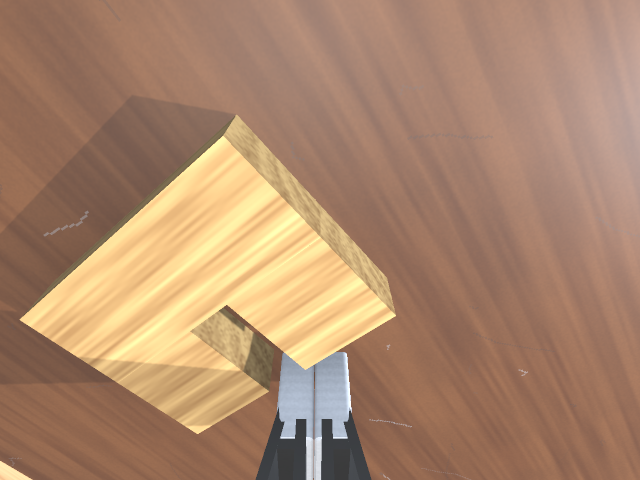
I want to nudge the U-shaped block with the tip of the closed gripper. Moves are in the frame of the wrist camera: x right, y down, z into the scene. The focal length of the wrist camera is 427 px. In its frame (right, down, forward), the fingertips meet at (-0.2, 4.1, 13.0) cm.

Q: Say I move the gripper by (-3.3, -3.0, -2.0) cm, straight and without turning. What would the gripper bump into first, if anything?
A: The U-shaped block

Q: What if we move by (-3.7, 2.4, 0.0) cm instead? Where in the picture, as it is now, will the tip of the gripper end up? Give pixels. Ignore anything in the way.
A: (191, 453)

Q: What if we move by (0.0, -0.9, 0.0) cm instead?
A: (314, 346)

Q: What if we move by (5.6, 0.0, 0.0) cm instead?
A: (498, 374)
